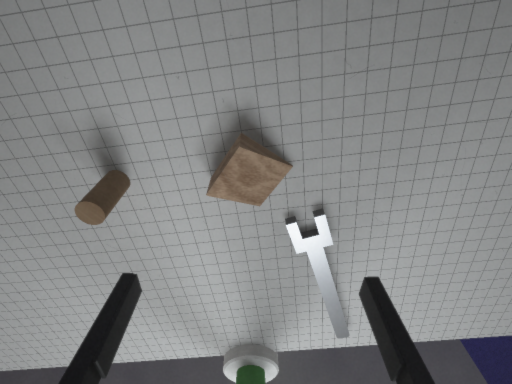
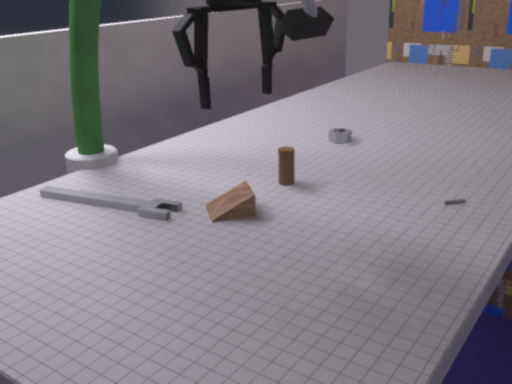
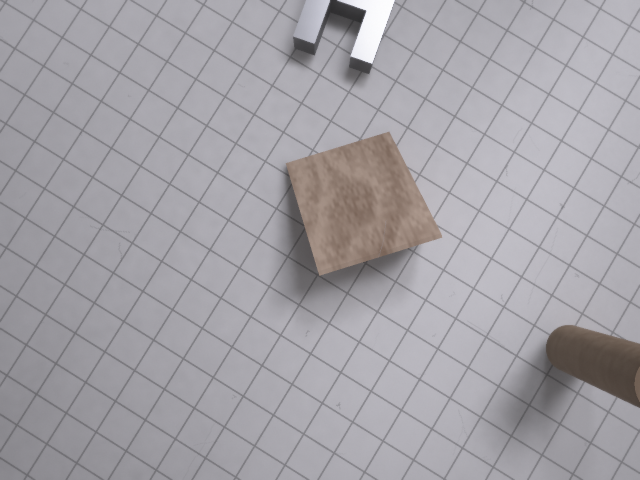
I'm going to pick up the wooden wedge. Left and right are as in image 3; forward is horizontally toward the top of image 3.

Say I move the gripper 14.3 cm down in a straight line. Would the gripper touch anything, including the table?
No.
